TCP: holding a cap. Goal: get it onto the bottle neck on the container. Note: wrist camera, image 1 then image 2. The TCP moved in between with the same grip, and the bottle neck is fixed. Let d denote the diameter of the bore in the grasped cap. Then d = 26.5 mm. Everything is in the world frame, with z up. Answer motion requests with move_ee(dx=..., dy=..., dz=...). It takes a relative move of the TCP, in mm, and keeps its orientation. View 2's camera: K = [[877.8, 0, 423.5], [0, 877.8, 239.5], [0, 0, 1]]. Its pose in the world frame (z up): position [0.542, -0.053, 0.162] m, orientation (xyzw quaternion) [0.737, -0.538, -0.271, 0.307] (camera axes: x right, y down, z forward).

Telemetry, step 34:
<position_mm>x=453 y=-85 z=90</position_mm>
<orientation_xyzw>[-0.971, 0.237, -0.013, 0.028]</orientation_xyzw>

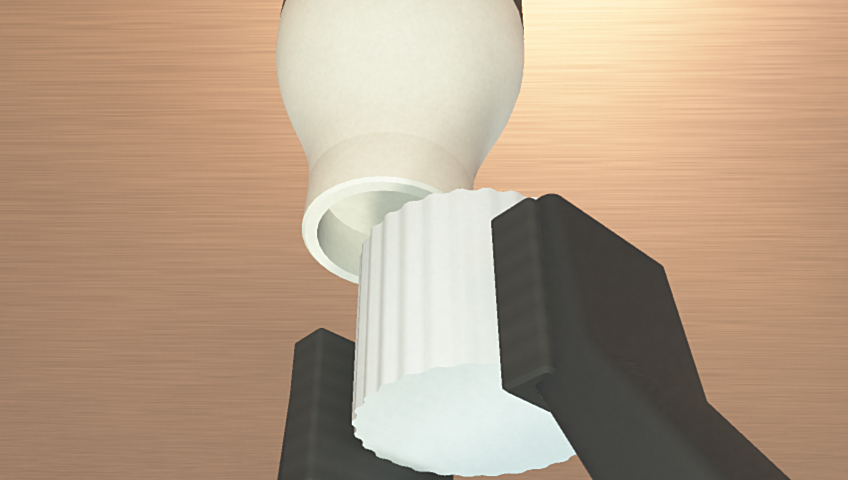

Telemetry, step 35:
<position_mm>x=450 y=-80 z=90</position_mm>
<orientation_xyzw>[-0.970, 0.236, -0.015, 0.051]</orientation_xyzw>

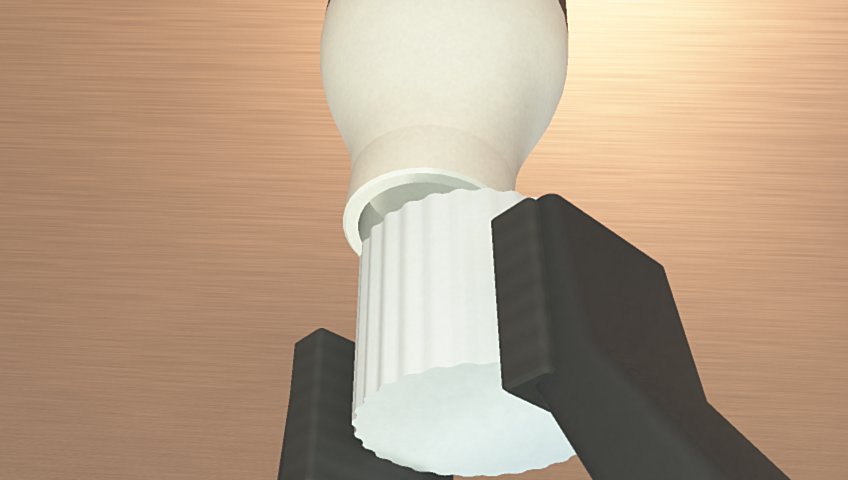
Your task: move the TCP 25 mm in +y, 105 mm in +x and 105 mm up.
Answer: move_ee(dx=105, dy=25, dz=105)

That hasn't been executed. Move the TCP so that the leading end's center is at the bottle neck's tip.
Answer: move_ee(dx=-3, dy=6, dz=-6)
